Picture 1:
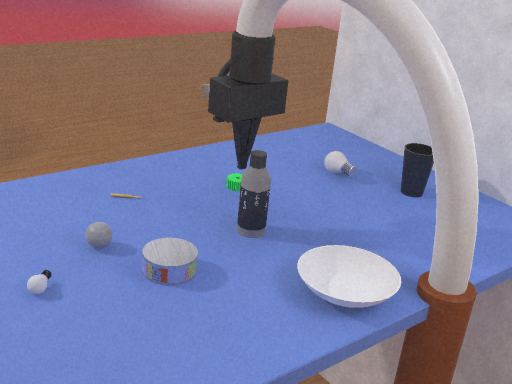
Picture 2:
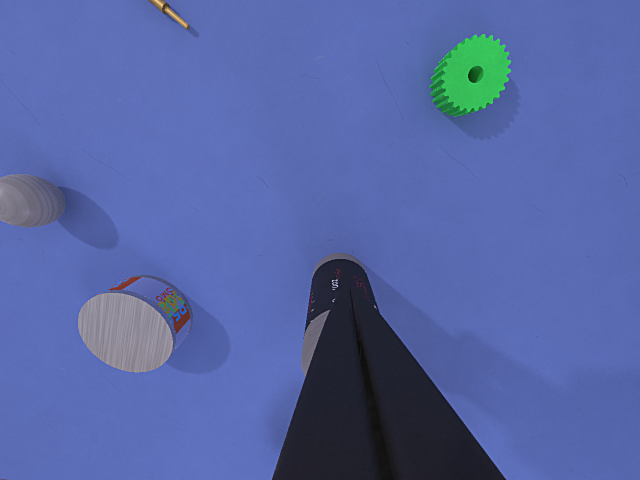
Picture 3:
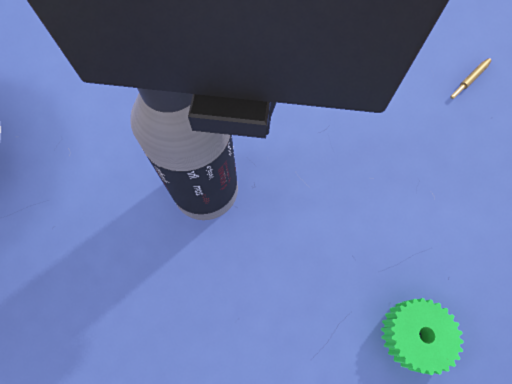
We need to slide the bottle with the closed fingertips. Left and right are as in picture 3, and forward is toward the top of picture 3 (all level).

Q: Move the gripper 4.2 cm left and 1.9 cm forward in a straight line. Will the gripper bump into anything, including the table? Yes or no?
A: Yes
